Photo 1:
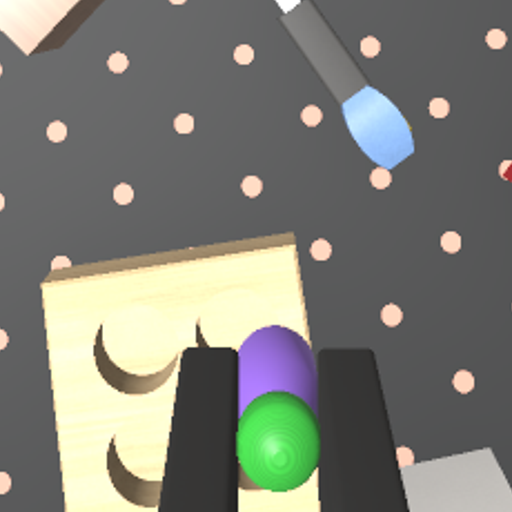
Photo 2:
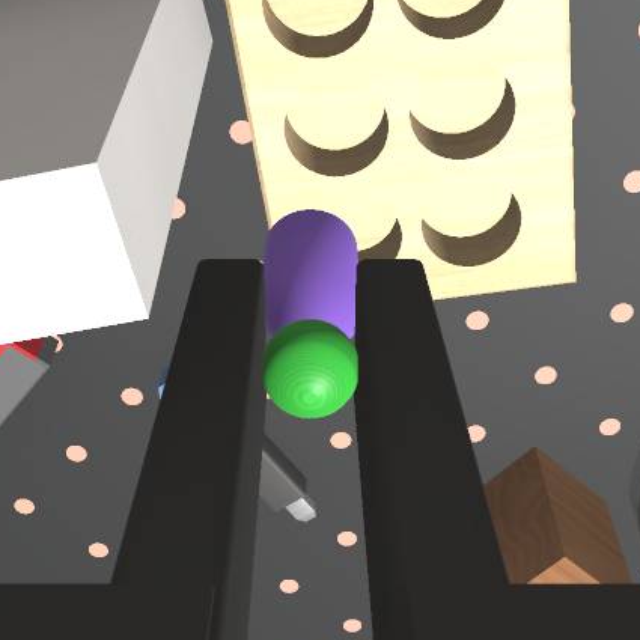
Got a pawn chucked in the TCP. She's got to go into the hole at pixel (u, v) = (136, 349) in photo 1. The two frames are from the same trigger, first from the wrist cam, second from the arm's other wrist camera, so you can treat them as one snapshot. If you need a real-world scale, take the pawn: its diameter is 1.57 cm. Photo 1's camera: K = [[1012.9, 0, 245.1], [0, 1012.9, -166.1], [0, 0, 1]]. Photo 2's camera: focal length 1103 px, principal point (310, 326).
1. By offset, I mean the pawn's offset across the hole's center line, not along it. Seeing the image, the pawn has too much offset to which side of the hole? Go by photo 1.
The right
